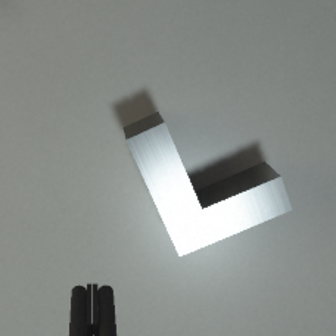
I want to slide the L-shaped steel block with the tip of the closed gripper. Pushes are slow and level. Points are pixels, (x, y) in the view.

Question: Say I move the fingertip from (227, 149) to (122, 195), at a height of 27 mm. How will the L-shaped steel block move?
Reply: It slides, and turns counterclockwise by about 45° (seen from above).
